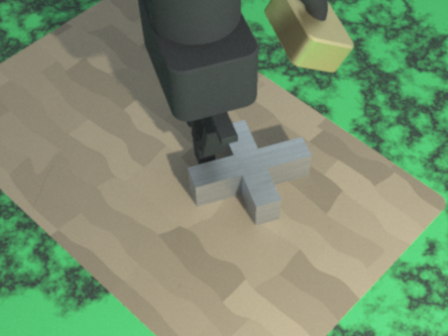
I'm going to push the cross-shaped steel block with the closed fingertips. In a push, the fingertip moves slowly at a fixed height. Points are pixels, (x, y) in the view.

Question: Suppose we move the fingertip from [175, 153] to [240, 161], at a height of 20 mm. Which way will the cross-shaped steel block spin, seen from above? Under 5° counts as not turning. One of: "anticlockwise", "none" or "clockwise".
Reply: none
